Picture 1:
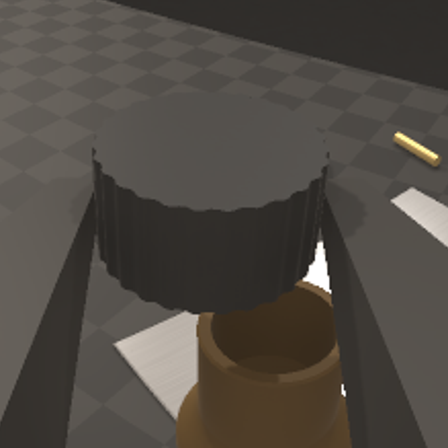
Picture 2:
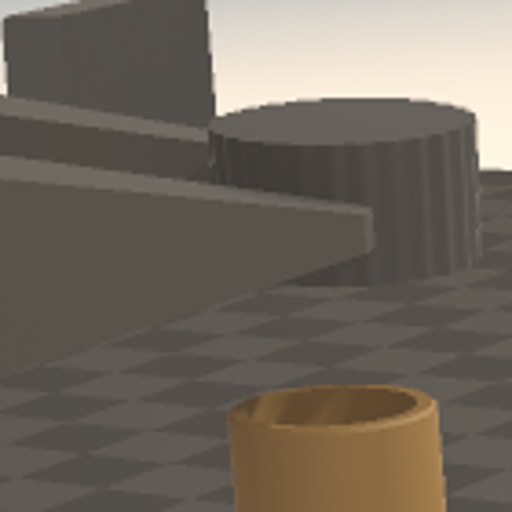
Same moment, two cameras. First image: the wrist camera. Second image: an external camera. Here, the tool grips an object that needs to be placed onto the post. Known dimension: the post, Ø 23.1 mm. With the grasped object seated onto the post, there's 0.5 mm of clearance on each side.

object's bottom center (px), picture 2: (348, 258)
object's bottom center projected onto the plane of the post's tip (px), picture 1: (207, 310)
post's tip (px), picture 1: (275, 325)
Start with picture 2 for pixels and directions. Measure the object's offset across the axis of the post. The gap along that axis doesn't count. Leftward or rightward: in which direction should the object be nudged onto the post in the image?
Leftward
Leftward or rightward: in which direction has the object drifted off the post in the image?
Rightward
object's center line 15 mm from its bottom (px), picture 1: (210, 147)
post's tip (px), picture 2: (331, 406)
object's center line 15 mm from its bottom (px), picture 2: (341, 127)
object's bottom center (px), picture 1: (207, 239)
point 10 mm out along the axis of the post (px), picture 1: (279, 278)
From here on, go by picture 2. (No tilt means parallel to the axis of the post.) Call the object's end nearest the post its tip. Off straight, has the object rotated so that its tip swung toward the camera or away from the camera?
Away from the camera
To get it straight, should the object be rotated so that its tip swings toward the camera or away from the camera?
Toward the camera
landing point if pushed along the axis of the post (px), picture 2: (359, 385)
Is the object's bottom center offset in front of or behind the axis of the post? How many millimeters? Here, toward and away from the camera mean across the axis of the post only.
behind, 10 mm
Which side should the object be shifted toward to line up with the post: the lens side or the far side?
the lens side
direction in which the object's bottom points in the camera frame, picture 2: [0.06, 1.00, 0.07]
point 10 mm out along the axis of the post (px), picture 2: (323, 317)
